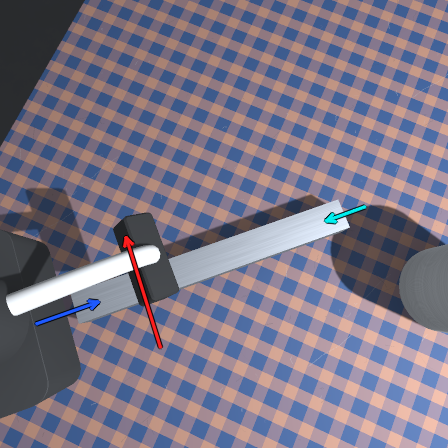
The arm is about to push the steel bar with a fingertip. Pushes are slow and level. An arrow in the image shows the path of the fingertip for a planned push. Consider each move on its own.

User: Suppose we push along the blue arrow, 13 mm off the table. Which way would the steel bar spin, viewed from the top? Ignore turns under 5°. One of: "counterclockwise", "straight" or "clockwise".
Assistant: straight

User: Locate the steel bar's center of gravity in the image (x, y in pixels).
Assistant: [212, 261]

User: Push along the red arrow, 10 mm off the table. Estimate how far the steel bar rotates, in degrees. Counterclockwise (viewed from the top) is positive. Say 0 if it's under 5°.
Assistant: -27
